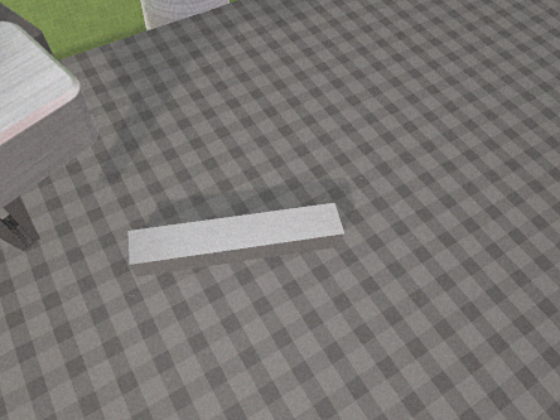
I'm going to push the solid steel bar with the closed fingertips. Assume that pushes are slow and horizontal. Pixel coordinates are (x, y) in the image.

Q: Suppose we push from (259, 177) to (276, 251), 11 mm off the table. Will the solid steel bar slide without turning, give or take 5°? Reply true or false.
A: false
